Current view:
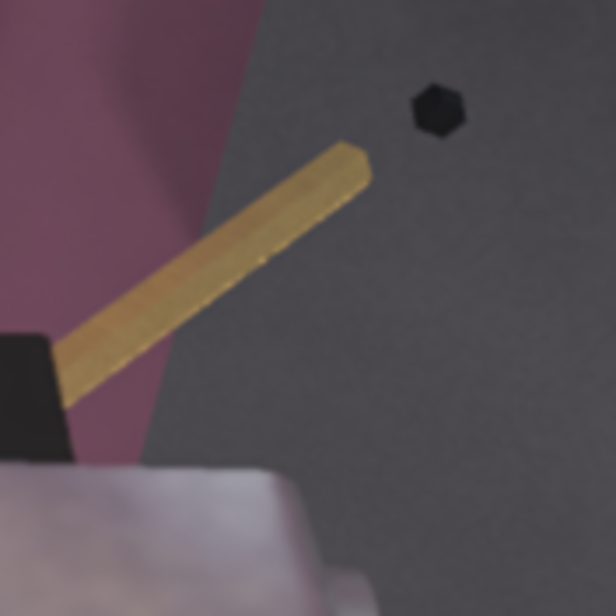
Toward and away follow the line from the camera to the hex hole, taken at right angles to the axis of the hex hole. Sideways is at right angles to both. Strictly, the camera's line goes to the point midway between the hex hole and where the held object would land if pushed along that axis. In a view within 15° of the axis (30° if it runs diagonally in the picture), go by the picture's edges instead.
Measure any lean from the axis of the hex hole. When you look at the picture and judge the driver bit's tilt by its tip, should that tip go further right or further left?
The tip should go further left.
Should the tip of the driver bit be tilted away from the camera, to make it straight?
Yes
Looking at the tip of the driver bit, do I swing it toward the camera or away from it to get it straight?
Away
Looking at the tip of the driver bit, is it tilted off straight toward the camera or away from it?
Toward
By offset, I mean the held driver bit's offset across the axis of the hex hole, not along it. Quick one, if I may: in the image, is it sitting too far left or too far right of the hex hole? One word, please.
left
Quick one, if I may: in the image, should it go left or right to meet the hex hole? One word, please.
right
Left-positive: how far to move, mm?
-1.6 mm
